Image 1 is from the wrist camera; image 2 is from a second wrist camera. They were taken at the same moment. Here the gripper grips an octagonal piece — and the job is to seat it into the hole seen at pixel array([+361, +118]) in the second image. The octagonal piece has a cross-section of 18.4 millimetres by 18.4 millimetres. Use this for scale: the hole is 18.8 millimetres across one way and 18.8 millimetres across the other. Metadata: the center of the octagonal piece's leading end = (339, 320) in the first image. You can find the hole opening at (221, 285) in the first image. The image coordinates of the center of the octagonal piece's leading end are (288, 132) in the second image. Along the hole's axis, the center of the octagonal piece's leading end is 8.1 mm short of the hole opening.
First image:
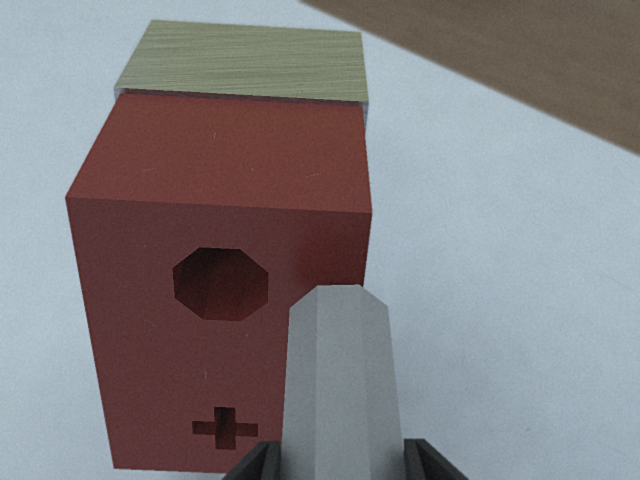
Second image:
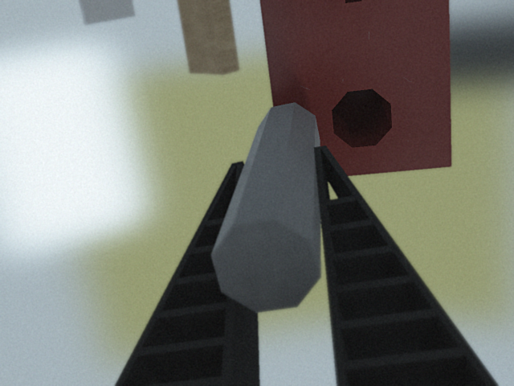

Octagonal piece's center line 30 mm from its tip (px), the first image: (342, 451)
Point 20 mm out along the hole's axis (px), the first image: (207, 359)
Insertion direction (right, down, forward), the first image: [0.01, -0.59, 0.81]
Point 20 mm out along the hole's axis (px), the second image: (366, 136)
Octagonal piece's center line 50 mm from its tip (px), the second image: (279, 189)
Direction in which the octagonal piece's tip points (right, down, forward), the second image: [0.10, -0.36, 0.93]
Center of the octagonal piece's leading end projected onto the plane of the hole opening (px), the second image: (290, 125)
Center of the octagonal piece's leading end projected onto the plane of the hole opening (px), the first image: (338, 292)
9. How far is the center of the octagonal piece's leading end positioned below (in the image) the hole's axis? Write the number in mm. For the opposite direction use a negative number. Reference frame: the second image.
2.9
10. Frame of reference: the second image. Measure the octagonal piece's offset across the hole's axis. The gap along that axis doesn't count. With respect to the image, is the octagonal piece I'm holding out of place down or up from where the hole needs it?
down
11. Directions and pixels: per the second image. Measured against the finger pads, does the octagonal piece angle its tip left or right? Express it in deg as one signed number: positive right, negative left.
0
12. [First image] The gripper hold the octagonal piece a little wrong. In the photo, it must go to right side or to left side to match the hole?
Left side
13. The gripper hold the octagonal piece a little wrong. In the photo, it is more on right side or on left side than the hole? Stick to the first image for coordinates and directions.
Right side
